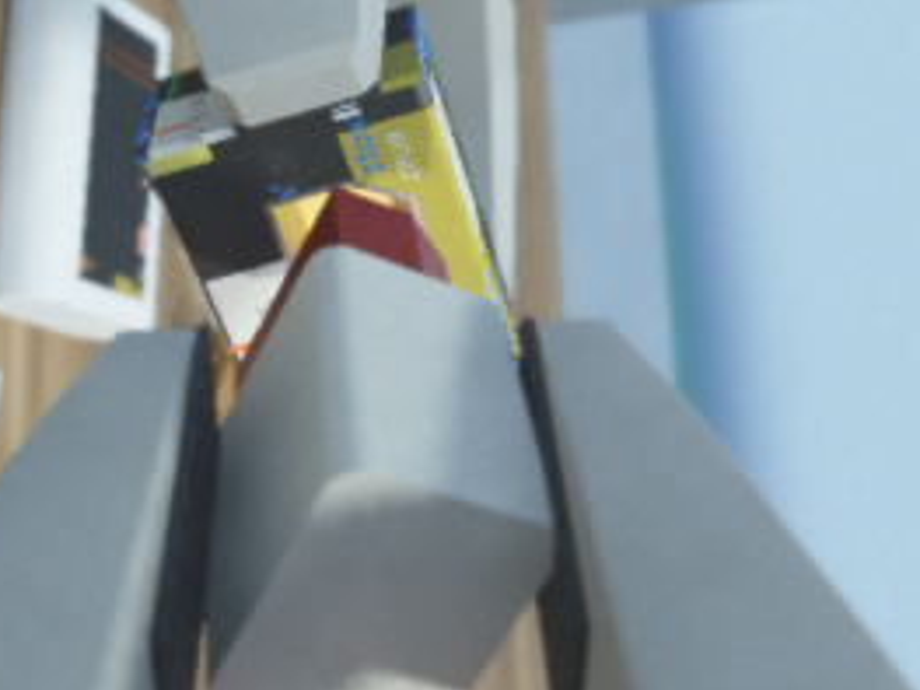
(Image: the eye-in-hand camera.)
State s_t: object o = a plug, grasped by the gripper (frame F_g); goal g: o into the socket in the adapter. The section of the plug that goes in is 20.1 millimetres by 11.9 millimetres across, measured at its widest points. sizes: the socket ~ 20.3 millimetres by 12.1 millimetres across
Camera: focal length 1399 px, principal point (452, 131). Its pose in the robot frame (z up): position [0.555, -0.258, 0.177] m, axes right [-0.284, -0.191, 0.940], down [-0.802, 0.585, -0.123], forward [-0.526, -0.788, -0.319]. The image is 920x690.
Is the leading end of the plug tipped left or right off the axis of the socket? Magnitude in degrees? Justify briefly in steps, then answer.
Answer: Leading end at (346, 302)
30 mm back along its center line: (373, 553)
If it were straight, that would be at (346, 562)
The difference has a component of 27.2 px right
At about 15.11 px/mm, that's 27.2 / 15.11 = 1.8 mm
Its tail end leans asin(1.8 / 30) = 3° that way, so its leading end points left
=> 3° left
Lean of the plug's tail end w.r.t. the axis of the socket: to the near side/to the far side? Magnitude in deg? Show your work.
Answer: If it were straight, the plug would be seen about 35° from end-on
It's seen about 34° from end-on
Its tail end leans 35 - 34 = 1° to the near side, so its leading end points to the far side
=> 1° to the near side
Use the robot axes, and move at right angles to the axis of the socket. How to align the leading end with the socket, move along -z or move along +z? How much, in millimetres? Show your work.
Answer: Move right ≈ 2.0 mm, along [-0.31, -0.25, 0.92]
Move to the far side ≈ 5.3 mm, along [-0.95, 0.15, -0.28]
z: 2.0 × 0.92 + 5.3 × -0.28 = 0.4 mm
=> 0.4 mm +z
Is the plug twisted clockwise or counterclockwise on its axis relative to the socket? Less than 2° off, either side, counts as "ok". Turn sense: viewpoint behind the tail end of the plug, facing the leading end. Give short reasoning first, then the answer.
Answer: Across its leading end, its midline runs from (282, 279) to (408, 324)
Matched to the socket, that would run from (279, 323) to (412, 280)
So it's rolled about 44° clockwise
=> clockwise
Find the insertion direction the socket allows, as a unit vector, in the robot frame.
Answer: [-0.07, -0.96, -0.29]
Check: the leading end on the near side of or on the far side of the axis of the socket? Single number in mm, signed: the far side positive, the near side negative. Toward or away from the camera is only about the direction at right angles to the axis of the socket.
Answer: -5.3
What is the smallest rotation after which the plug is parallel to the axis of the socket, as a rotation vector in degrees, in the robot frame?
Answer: [-4, 0, 0]
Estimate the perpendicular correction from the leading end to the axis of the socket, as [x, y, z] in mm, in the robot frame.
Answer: [-5.7, 0.3, 0.4]
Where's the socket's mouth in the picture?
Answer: (368, 278)
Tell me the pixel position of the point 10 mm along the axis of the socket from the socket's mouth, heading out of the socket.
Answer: (370, 342)
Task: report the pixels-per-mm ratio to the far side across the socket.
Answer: 8.9
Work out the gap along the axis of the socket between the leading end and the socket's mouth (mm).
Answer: 11.4
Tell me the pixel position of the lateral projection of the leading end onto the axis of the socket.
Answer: (370, 351)
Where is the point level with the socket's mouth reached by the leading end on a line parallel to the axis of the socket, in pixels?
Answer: (346, 231)
